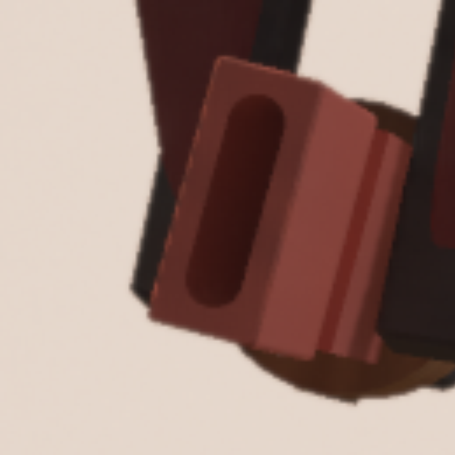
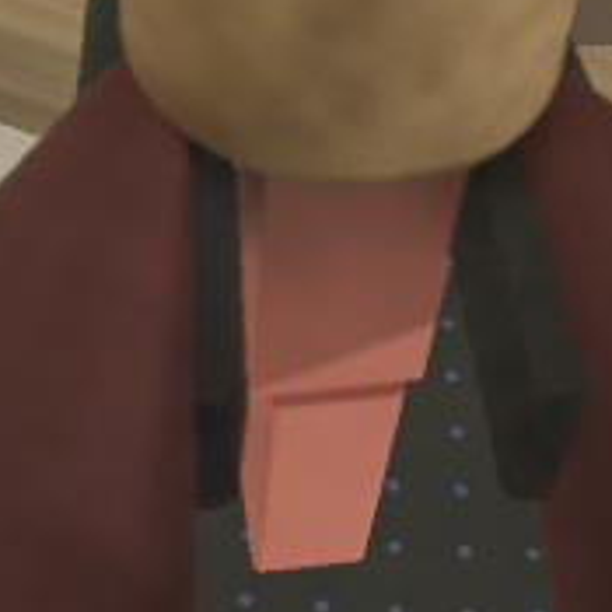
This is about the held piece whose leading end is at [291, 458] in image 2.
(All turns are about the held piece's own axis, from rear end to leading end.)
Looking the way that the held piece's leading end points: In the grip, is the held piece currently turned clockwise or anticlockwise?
Anticlockwise
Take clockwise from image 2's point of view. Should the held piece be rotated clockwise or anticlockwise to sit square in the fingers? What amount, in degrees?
5° clockwise
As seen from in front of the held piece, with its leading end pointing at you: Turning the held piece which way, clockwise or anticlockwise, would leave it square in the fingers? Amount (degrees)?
5° anticlockwise
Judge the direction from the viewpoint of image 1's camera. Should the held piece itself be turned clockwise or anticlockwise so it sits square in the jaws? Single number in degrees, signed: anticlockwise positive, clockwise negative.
5
